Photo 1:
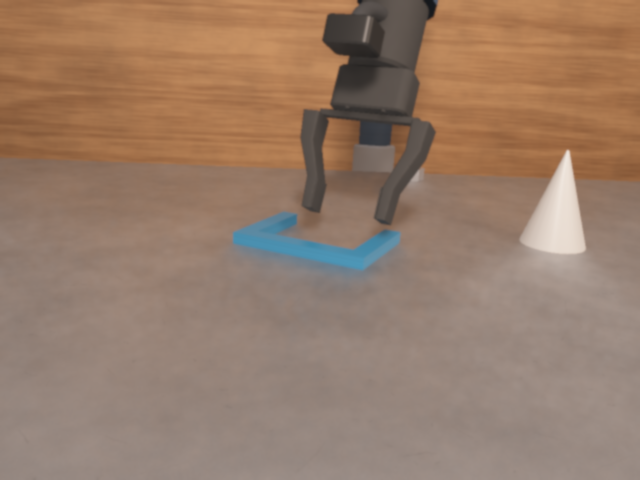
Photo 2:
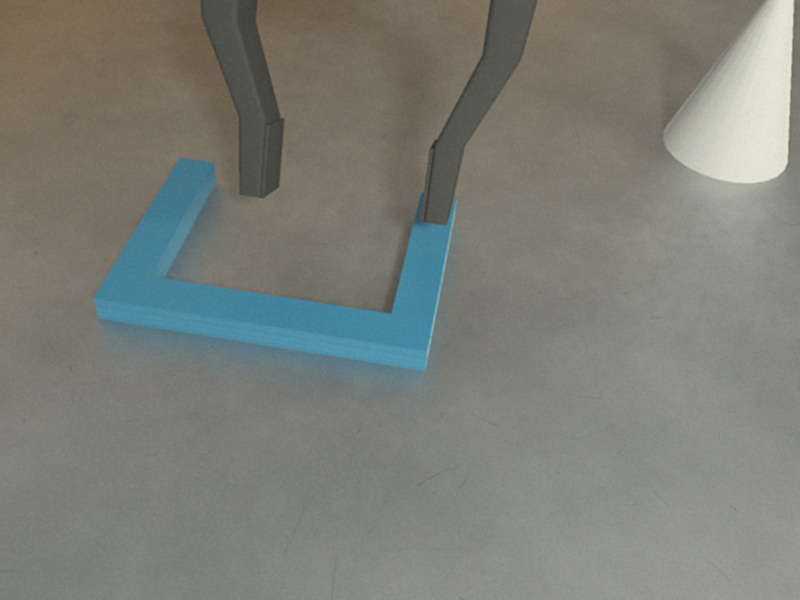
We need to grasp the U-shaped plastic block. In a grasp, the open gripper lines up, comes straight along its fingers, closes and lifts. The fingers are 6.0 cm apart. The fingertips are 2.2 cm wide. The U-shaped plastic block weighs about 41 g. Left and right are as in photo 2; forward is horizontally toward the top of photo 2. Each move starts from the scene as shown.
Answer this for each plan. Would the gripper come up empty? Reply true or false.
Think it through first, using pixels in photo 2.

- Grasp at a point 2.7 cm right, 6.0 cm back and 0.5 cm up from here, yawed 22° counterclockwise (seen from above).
Open fingertips: (330, 316) and (503, 296)
Their height above the table: 3.3 cm
Way in: clear.
Between the pads: nothing. They close 1.9 cm short of it.
Answer: true

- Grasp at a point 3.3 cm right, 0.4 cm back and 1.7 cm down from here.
Open fingertips: (354, 236) and (502, 258)
Their height above the table: 1.1 cm
Way in: clear.
The fingers overlap it by 0.5 cm from their tips.
Width at the pads: 1.5 cm
Once gripped, the pads press on it head-on.
Weight: about 41 g
Center of mass: (282, 274)
The pads can hold that.
Answer: false

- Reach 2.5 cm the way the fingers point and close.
Open fingertips: (267, 253) and (414, 276)
Their height above the table: 0.5 cm
Way in: a finger hits the U-shaped plastic block at (427, 244).
Answer: true

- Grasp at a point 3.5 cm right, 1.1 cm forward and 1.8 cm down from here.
Open fingertips: (360, 214) and (503, 235)
Their height above the table: 1.0 cm
Way in: clear.
The fingers overlap it by 0.6 cm from their tips.
Width at the pads: 1.4 cm
Once gripped, the pads press on it head-on.
Weight: about 41 g
Center of mass: (282, 274)
The pads can hold that.
Answer: false

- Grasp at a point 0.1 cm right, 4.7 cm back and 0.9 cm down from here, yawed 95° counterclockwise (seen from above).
Open fingertips: (331, 367) and (353, 250)
Their height above the table: 1.9 cm
Way in: clear.
Between the pads: nothing. They close 0.4 cm short of it.
Answer: true

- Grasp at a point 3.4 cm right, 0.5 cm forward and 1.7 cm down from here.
Open fingertips: (358, 222) and (502, 244)
Their height above the table: 1.0 cm
Way in: clear.
The fingers overlap it by 0.5 cm from their tips.
Width at the pads: 1.5 cm
Once gripped, the pads press on it head-on.
Weight: about 41 g
Center of mass: (282, 274)
The pads can hold that.
Answer: false
